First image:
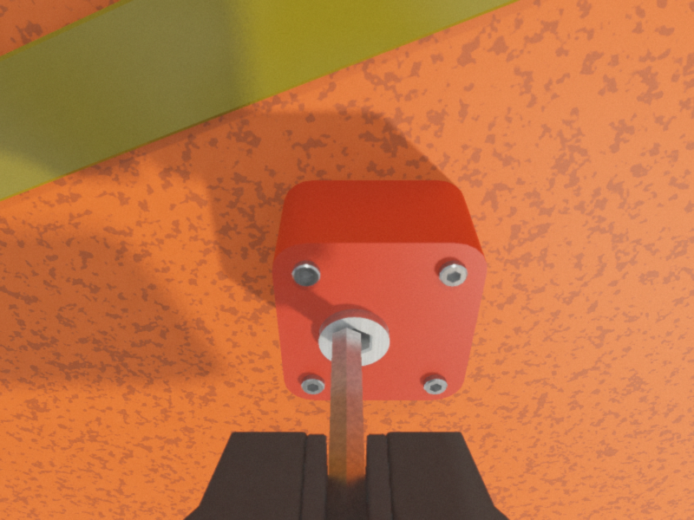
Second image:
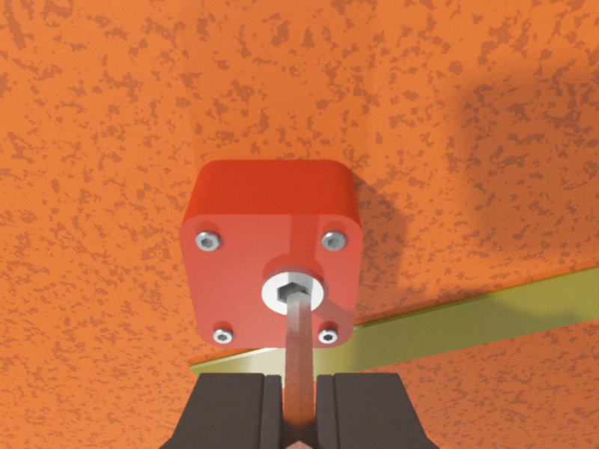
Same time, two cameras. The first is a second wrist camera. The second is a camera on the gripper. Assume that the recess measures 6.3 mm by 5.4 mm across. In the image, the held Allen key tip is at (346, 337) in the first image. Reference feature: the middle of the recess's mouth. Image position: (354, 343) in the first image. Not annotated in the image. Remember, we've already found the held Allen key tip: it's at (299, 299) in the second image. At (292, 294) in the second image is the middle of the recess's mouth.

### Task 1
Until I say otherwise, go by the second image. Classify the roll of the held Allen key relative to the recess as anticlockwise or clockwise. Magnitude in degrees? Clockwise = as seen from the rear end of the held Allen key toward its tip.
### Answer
0°
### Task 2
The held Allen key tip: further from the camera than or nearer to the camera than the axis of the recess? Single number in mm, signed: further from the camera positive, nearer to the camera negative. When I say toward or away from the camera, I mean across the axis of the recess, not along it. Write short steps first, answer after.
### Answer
The second image: tip at (299, 299), recess at (292, 294)
The first image: tip at (346, 337), recess at (354, 343)
Let g be the gap along the axis, d the offset away from the second image's camera, and s the offset to the right in the second image
s ≈ 1.3 mm
In the second image it looks 1.1 mm out along the axis: 0.72 g + 0.69 d - 0.01 s = 1.1
In the first image it looks -0.9 mm out along the axis: 0.73 g - 0.69 d - 0.02 s = -0.9
Solving: g = 0.2 mm, d = 1.4 mm
Answer: +1.4
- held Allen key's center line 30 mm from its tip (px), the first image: (346, 512)
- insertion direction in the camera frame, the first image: [0.00, -0.61, 0.79]
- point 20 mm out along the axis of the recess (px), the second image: (291, 383)
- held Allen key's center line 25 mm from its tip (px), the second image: (299, 418)
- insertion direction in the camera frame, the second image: [0.00, -0.61, 0.79]
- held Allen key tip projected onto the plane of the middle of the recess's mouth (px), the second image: (299, 299)
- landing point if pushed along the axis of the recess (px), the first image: (346, 337)
